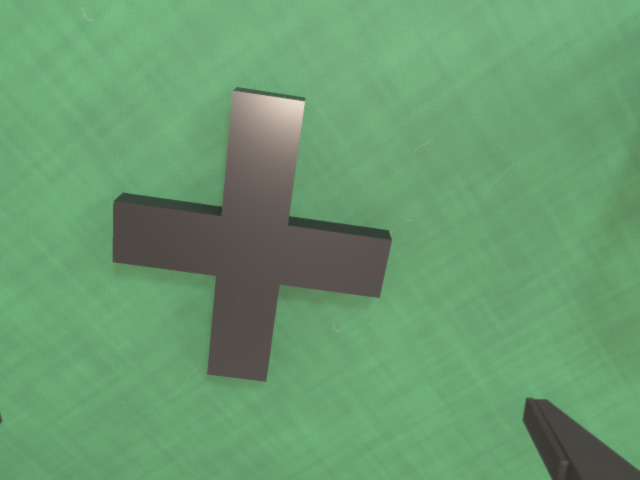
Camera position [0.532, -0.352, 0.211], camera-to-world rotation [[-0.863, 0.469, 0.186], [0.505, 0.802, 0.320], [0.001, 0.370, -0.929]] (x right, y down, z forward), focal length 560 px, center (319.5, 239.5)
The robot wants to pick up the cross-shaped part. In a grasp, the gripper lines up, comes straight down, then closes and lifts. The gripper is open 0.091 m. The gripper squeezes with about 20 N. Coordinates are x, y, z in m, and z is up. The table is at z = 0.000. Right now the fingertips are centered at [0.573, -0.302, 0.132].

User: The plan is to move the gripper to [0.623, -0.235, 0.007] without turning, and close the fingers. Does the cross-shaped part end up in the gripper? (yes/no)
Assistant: no

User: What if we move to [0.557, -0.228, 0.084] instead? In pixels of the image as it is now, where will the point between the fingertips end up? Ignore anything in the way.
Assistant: [460, 459]

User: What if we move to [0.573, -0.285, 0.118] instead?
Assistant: [312, 423]

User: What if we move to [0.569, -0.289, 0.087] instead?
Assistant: [317, 325]

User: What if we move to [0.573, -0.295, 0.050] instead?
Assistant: [299, 255]

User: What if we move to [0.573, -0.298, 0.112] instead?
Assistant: [281, 363]
